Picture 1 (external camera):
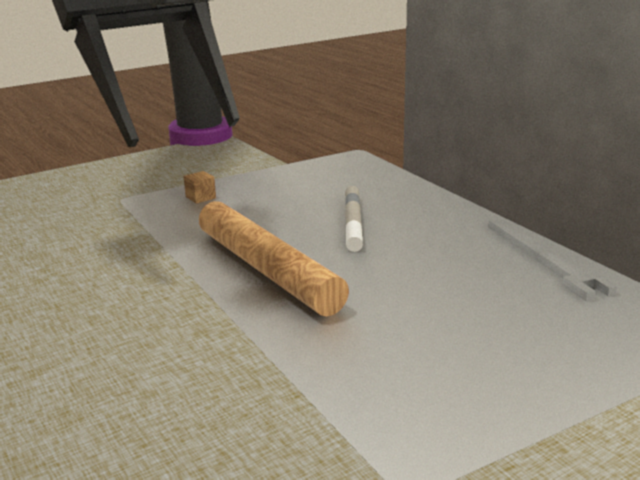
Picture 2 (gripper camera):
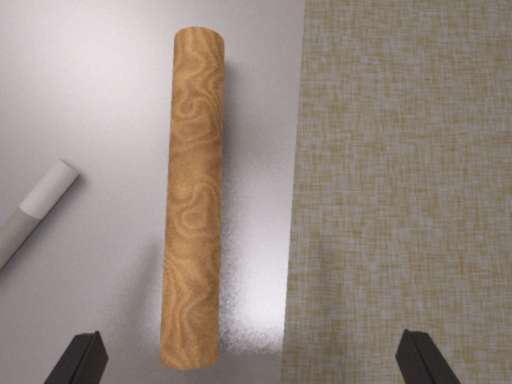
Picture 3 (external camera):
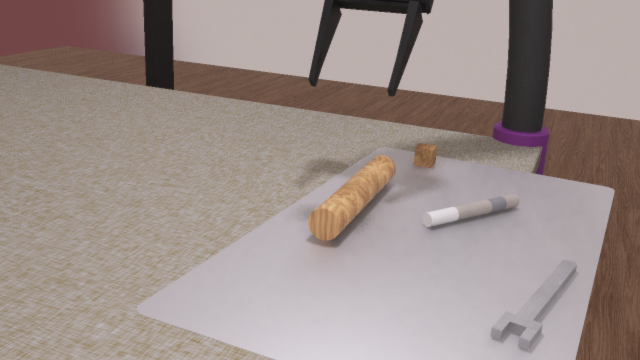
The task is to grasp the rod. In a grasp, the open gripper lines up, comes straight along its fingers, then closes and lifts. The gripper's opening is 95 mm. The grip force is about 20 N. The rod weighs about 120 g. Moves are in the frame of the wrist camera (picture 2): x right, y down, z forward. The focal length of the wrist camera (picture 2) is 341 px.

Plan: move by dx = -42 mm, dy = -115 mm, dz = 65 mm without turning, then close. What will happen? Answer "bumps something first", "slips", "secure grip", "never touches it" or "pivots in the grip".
never touches it
